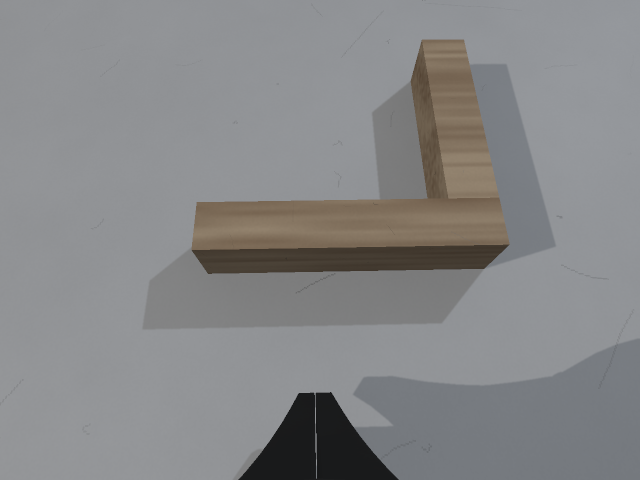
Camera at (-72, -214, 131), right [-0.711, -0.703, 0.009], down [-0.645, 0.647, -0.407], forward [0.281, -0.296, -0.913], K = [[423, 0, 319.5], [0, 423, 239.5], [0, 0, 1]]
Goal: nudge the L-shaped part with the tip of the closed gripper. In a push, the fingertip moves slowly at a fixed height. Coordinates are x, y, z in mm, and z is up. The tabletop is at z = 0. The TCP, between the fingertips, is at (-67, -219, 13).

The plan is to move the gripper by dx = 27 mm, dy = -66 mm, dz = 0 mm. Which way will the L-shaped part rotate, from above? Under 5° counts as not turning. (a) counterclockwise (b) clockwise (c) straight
c

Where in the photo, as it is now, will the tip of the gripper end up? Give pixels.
(401, 183)
